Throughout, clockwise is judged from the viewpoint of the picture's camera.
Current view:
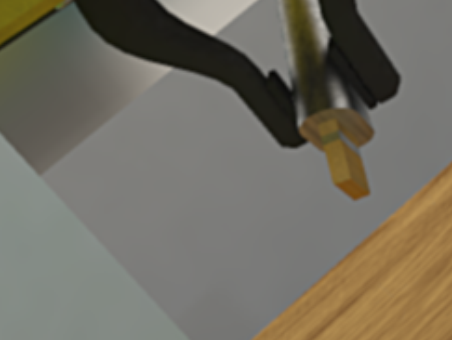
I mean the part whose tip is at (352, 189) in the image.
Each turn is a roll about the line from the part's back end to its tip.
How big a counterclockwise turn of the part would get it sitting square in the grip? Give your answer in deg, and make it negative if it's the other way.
+7
